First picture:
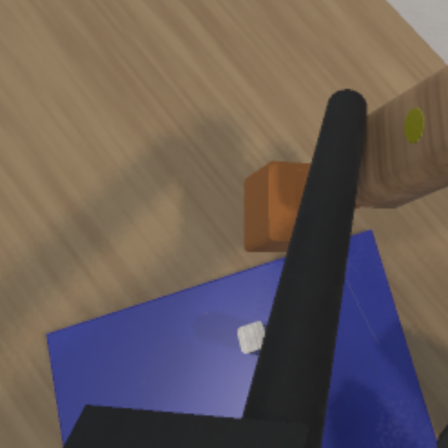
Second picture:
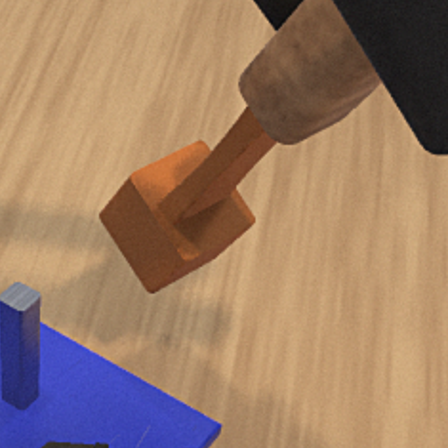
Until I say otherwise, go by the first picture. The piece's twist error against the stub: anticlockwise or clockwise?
The twist error is clockwise.
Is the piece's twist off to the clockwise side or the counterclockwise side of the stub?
clockwise
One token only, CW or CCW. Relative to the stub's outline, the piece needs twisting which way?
CCW
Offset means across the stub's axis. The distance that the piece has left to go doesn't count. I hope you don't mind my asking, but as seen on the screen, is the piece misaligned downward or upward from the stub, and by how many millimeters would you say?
Upward, 25 mm
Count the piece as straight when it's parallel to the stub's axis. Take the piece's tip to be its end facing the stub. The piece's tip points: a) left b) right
a
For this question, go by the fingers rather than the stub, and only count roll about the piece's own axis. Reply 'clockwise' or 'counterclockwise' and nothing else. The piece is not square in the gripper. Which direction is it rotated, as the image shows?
counterclockwise
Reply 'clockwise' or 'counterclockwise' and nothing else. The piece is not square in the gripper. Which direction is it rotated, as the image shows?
counterclockwise
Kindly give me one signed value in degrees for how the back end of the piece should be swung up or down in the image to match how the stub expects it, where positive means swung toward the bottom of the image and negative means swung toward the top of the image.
+3°
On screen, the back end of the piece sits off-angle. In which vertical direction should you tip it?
Down
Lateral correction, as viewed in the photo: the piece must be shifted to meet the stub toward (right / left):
Left
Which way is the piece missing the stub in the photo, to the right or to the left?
It's missing it to the right.
